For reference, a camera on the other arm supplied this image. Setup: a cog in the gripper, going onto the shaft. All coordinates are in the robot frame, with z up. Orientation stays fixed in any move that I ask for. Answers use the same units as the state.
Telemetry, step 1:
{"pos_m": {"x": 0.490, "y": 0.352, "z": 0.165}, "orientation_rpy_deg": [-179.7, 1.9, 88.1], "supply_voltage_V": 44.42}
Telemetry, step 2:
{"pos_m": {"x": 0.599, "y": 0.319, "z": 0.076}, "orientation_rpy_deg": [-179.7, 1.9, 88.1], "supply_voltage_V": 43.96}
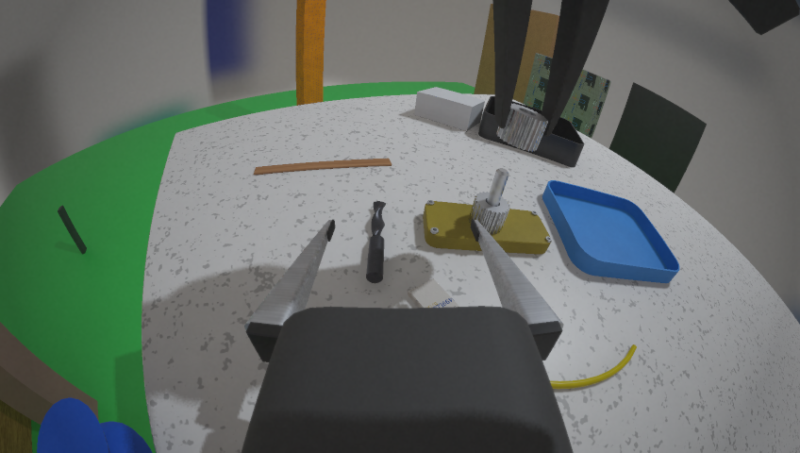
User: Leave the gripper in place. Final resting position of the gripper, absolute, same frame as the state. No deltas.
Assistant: {"x": 0.599, "y": 0.319, "z": 0.076}
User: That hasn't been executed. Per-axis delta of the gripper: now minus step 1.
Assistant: {"x": 0.109, "y": -0.033, "z": -0.089}
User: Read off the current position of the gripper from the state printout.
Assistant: {"x": 0.599, "y": 0.319, "z": 0.076}
